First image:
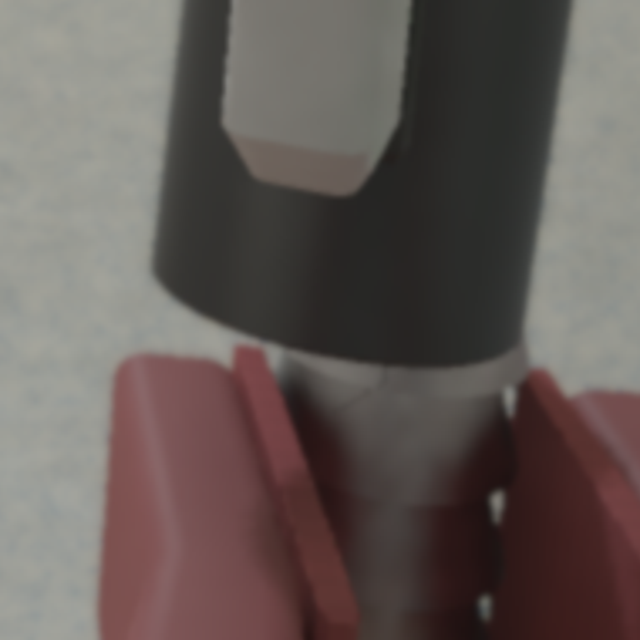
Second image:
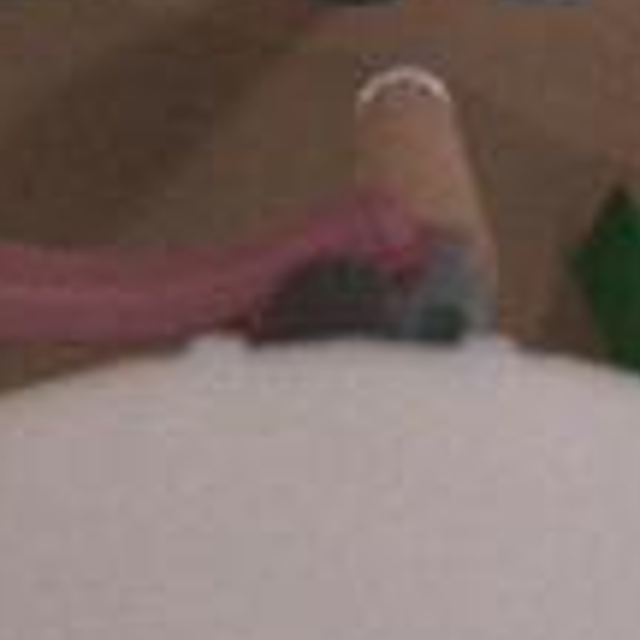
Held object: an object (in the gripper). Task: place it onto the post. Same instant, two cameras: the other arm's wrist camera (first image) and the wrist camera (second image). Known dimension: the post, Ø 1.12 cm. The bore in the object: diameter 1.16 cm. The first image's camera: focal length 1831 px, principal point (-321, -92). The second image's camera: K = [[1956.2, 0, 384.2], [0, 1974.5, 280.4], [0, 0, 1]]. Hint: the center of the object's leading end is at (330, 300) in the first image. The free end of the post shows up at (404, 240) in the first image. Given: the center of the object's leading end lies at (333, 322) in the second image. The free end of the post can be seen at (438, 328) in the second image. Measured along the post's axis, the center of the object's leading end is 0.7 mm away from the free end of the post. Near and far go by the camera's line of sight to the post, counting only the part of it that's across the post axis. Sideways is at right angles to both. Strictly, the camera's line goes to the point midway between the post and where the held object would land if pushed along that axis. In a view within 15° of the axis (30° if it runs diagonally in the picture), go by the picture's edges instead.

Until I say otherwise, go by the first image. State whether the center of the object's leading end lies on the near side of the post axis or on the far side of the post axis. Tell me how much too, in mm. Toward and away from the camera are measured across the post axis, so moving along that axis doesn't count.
10.0 mm to the near side
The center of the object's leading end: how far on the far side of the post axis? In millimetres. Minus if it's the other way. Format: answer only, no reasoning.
-10.0
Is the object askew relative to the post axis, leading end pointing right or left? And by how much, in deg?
2° left
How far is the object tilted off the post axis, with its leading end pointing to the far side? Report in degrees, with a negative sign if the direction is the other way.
-5
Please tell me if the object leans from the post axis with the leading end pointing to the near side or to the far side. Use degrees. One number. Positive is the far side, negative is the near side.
-5
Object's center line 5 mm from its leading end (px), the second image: (338, 337)
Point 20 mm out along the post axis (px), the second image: (448, 390)
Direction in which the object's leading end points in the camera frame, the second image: [-0.10, -0.26, 0.96]
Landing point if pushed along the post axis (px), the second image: (334, 320)
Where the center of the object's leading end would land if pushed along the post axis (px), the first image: (328, 318)
